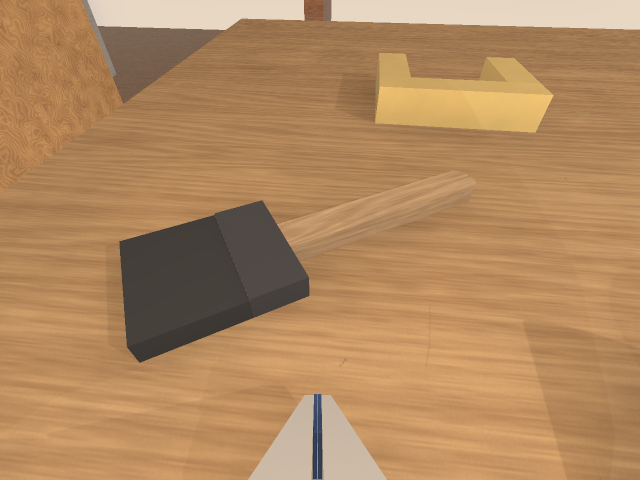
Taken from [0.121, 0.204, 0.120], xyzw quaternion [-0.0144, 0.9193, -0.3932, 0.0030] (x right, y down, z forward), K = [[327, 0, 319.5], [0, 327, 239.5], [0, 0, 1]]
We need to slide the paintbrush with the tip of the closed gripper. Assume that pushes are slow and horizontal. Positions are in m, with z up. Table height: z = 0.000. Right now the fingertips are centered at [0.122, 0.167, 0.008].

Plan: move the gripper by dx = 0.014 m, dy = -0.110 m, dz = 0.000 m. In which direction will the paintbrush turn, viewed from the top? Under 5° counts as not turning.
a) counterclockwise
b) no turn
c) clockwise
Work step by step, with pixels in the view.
The push goes from [317, 413] to [299, 201].
In the view, it goes mostly up.
The center of mass is at [283, 244].
The push's line passes right of the center of mass.
Pushing up, right of the center of mass, turns it counterclockwise.
Answer: a
